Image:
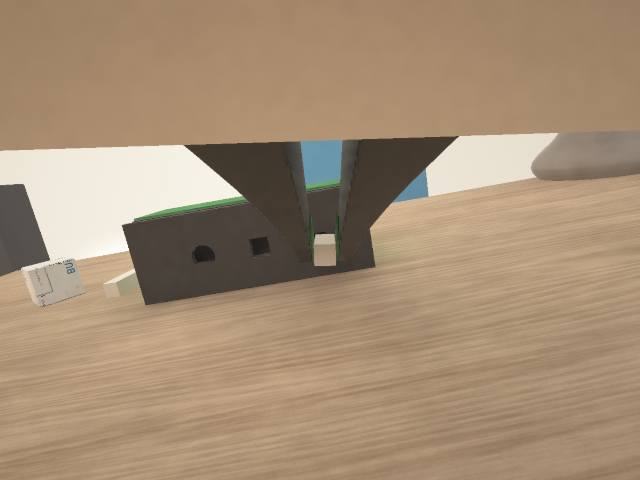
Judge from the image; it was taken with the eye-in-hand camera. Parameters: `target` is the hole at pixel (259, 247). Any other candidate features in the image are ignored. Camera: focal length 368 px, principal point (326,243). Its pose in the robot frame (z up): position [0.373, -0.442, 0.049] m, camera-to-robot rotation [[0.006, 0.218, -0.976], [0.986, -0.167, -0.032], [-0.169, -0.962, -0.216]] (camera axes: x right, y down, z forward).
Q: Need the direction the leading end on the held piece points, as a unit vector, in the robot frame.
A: [-1.00, 0.00, -0.05]
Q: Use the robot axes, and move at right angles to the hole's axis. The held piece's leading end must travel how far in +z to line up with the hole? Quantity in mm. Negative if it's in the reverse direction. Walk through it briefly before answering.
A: Move right ≈ -31.2 mm, along [0.00, 0.99, -0.17]
Move down in the image ≈ 2.9 mm, along [0.00, -0.17, -0.99]
z: -31.2 × -0.17 + 2.9 × -0.99 = 2.4 mm
Answer: 2.4
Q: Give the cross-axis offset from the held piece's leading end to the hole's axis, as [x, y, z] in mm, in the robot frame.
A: [0.0, -31.2, 2.4]
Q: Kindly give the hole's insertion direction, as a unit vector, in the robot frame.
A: [-1.00, 0.00, 0.00]
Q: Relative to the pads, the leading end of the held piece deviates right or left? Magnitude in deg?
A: 1 degree right
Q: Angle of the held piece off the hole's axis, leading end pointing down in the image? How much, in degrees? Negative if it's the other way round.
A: 3
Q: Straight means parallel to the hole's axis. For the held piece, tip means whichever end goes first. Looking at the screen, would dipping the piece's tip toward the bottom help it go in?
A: No
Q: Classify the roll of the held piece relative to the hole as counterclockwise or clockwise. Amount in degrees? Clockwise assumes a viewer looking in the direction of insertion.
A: 8 degrees clockwise
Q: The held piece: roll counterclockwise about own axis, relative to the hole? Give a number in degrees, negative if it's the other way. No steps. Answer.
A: -8
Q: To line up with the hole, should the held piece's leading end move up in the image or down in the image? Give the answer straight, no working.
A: down
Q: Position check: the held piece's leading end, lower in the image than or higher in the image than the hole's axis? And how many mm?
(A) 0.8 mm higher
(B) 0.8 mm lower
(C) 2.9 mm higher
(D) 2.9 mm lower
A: C
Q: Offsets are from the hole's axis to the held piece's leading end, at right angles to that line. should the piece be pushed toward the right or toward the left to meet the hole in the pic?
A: toward the left
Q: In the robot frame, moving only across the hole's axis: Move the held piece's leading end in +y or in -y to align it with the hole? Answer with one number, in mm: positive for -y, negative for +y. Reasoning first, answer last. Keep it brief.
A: Move right ≈ -31.2 mm, along [0.00, 0.99, -0.17]
Move down in the image ≈ 2.9 mm, along [0.00, -0.17, -0.99]
y: -31.2 × 0.99 + 2.9 × -0.17 = -31.4 mm
Answer: 31.4
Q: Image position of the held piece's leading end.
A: (325,243)
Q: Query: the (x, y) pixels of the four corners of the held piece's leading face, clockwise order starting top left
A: (315,234), (334,233), (334,252), (316,252)
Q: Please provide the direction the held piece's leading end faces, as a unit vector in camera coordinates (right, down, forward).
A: [0.00, -0.17, 0.99]
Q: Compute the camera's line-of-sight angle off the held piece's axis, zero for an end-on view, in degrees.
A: 10
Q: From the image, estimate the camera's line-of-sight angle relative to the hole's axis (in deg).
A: 16
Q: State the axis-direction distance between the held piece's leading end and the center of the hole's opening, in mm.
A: 4.8
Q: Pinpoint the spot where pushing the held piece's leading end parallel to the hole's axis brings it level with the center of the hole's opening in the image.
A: (325,241)
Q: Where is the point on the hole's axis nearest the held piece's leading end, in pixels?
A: (257,249)
